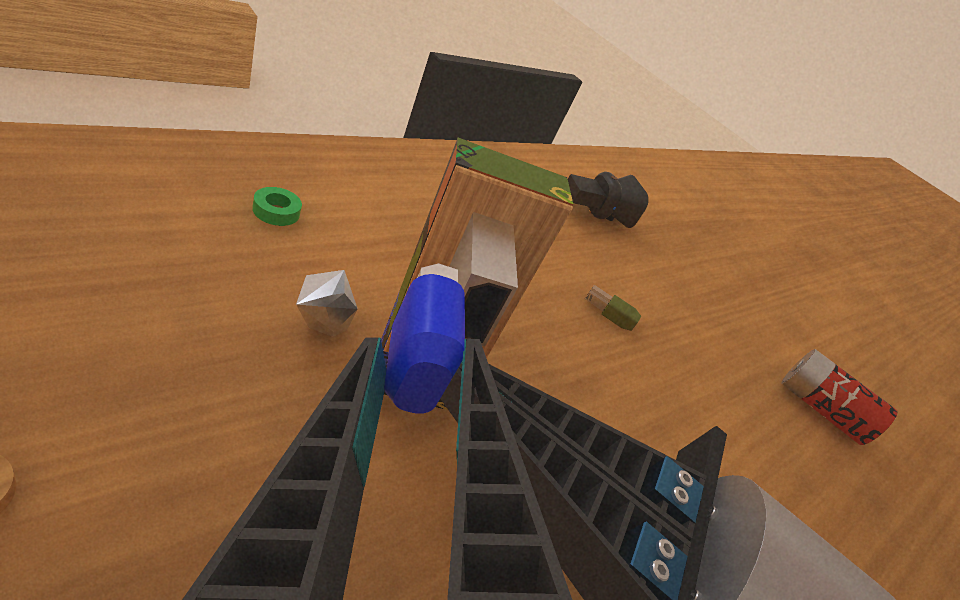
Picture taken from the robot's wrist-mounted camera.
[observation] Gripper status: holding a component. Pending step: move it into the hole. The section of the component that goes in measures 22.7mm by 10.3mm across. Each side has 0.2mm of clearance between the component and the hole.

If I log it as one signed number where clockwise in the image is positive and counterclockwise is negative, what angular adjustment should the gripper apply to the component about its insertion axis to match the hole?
-2°

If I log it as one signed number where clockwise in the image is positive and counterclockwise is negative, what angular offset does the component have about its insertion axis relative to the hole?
2°

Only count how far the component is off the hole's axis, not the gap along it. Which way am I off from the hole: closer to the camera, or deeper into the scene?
Closer to the camera.

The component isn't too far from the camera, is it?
No, it isn't.

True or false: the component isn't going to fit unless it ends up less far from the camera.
False

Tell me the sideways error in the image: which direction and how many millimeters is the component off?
Left, 15.9 mm

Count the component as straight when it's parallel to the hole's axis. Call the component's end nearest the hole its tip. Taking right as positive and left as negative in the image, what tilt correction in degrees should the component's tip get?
2°

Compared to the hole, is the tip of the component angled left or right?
Left.
